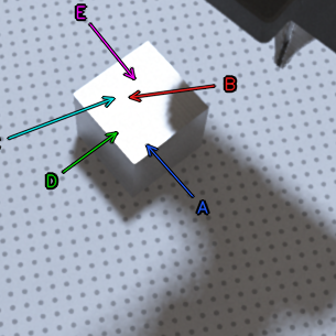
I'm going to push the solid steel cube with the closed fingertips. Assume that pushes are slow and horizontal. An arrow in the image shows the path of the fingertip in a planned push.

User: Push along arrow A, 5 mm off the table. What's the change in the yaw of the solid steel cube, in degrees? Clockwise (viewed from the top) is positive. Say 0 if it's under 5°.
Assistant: 0
